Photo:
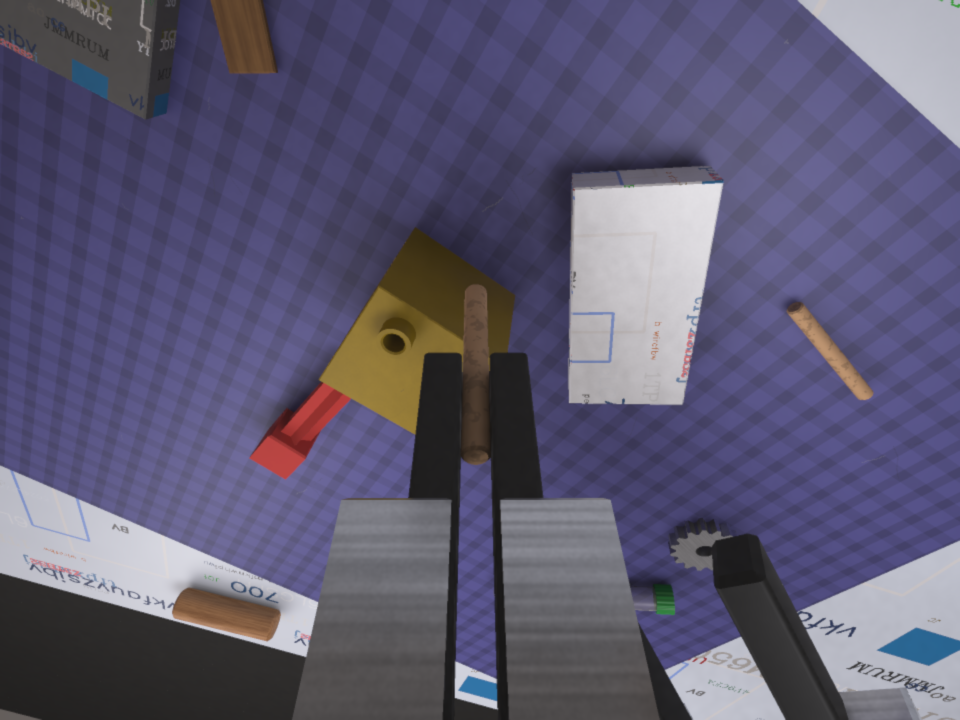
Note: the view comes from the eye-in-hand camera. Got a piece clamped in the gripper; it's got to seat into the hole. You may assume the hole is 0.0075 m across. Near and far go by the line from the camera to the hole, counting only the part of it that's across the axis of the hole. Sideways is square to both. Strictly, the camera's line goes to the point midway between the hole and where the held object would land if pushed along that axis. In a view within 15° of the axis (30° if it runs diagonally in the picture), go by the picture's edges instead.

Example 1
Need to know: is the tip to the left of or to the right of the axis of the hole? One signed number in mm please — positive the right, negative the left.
+18.2

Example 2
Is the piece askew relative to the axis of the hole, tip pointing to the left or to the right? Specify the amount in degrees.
9° left

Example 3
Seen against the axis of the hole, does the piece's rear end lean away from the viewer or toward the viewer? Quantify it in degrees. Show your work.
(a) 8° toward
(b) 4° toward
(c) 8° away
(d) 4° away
Tip at (475, 292)
50 mm back along its center line: (475, 422)
If it were straight, that would be at (446, 401)
The difference has a component of 12.0 px away from the viewer
At about 3.42 px/mm, that's 12.0 / 3.42 = 3.5 mm
Its rear end leans asin(3.5 / 50) = 4° that way, so its tip points toward the viewer
Final answer: d

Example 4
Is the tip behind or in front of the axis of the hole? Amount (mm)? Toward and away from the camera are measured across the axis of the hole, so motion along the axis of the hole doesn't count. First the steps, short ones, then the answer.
Tip at (475, 292), hole at (393, 344)
Gap along the axis ≈ 2.4 mm
Pushed straight in, it lands at (476, 288)
Its miss has a component of 81.9 px toward the viewer
Scale that way ≈ 2.65 px/mm
Offset = 81.9 / 2.65 = 30.9 mm
Final answer: 30.9 mm in front
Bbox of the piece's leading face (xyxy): [467, 284, 484, 299]
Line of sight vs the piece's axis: 35°
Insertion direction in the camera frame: [0.13, -0.57, 0.81]
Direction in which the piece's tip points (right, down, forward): [0.00, -0.67, 0.74]
